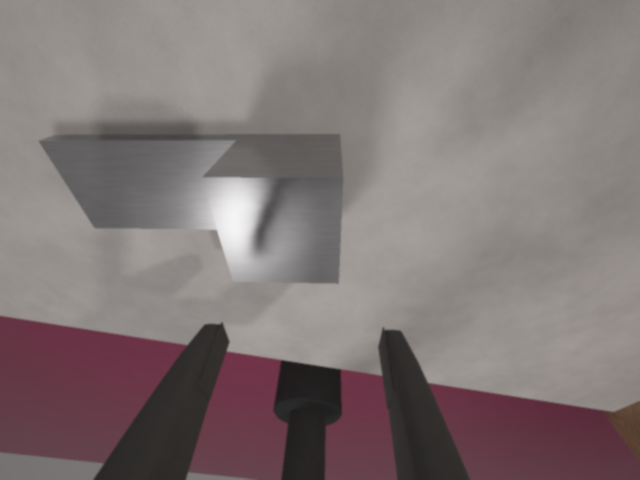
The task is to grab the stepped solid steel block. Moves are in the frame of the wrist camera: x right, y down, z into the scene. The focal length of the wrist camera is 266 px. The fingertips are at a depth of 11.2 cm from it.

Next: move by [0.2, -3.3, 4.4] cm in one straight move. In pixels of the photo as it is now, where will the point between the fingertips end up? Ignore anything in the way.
[311, 251]

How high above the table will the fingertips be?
3.5 cm

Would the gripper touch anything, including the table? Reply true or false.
true

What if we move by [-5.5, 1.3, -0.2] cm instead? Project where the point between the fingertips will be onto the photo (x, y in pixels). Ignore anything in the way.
[169, 366]

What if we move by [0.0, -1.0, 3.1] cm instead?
[306, 296]
